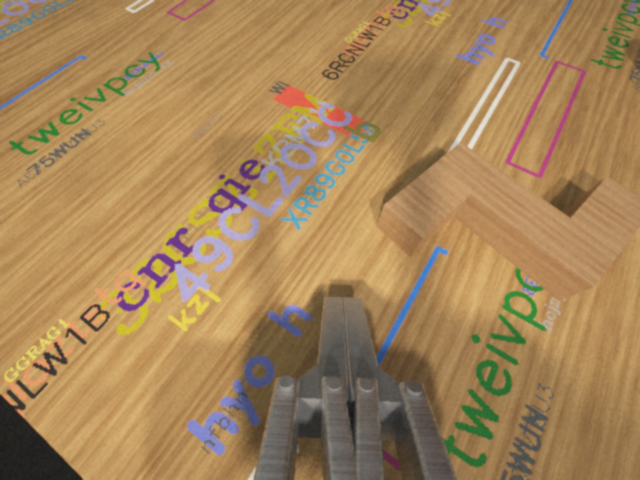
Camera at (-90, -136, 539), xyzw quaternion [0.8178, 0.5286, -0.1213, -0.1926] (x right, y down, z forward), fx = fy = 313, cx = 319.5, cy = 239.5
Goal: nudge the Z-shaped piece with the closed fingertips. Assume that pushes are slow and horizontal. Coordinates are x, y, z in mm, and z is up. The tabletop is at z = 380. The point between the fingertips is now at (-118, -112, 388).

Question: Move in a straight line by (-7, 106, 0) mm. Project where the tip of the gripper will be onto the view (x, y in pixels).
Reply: (507, 222)

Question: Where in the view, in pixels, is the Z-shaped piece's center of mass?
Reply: (507, 217)

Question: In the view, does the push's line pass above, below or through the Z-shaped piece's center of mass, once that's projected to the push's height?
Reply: Through it

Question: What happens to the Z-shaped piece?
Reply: It slides along with almost no turn.
